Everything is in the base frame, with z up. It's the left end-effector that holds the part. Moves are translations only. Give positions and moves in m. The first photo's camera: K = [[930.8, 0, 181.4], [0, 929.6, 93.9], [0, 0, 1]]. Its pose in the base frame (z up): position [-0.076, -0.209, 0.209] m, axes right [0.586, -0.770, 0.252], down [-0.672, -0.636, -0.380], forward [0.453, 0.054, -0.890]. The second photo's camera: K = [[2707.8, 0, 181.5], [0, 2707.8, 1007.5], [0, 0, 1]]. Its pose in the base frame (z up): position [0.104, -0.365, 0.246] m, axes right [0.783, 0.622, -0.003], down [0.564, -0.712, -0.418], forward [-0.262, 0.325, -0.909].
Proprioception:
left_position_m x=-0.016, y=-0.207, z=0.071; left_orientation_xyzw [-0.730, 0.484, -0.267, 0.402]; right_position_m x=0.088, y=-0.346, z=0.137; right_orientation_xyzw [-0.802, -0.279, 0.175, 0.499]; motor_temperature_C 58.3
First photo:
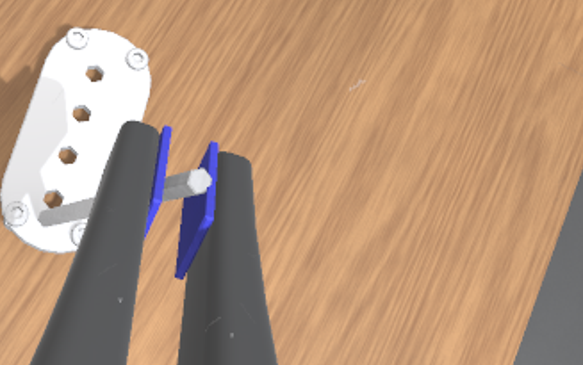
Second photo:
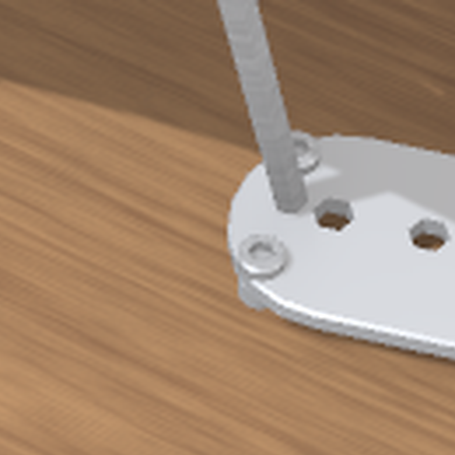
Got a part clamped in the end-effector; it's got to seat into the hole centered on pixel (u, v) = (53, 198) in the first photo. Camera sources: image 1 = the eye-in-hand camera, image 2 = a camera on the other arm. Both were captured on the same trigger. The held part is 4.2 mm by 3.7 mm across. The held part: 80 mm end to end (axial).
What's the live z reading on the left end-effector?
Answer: 0.071
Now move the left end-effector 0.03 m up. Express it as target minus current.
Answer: x=0.000, y=0.000, z=0.030
